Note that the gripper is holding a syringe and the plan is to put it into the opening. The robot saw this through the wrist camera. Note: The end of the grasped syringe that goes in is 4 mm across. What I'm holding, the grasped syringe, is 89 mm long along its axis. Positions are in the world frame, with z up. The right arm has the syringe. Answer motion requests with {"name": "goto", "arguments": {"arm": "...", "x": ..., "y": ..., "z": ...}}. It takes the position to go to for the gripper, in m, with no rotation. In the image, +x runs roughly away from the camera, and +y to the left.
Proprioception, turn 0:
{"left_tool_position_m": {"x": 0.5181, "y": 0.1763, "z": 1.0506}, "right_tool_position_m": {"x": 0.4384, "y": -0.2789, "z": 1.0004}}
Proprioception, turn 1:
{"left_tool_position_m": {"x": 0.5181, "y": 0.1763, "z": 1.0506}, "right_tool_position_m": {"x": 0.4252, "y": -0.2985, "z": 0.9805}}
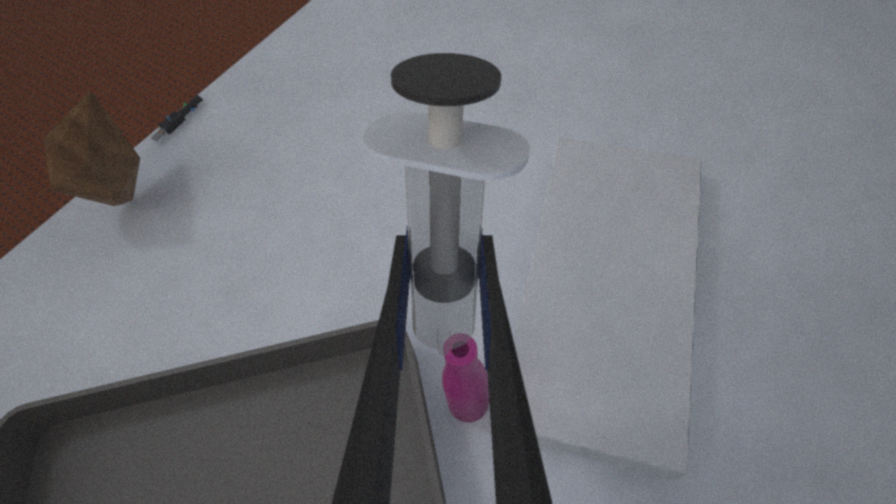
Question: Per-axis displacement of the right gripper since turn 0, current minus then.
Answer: {"x": -0.0132, "y": -0.0196, "z": -0.0199}
